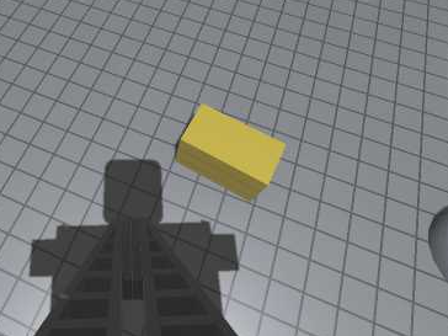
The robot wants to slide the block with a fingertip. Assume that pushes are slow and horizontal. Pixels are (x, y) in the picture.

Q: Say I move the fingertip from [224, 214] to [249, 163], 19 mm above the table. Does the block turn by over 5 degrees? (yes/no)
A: yes
